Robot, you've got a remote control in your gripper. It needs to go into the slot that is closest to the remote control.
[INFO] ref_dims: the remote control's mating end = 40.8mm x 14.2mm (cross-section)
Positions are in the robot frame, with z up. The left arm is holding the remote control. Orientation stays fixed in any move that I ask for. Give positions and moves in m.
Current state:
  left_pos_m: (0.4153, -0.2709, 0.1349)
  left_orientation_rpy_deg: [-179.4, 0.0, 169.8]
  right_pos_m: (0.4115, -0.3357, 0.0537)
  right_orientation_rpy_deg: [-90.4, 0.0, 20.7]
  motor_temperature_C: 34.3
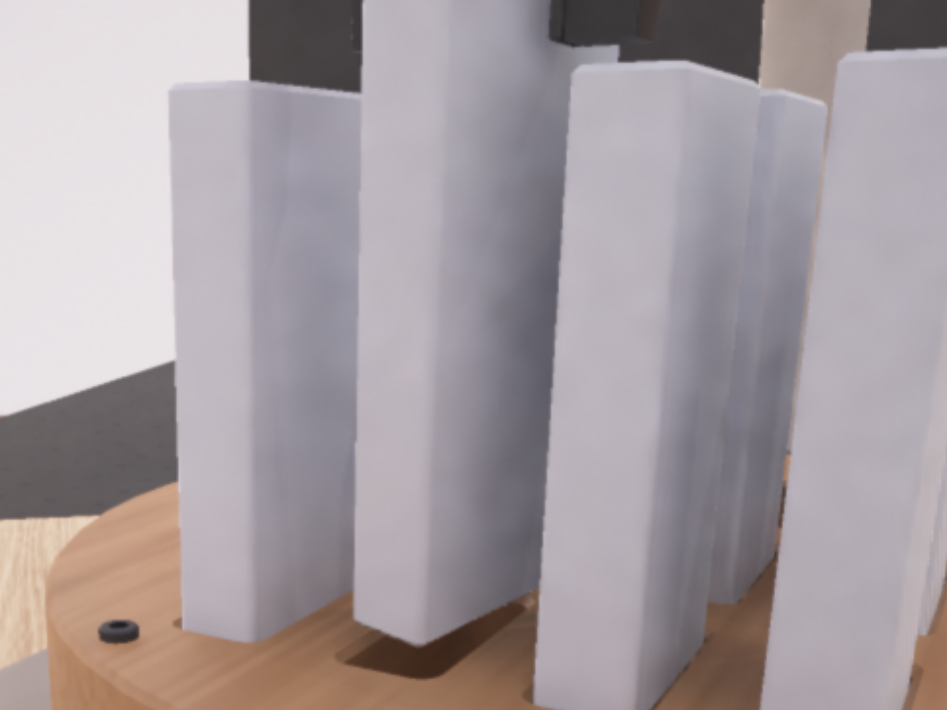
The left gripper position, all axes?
(0.4153, -0.2709, 0.1349)
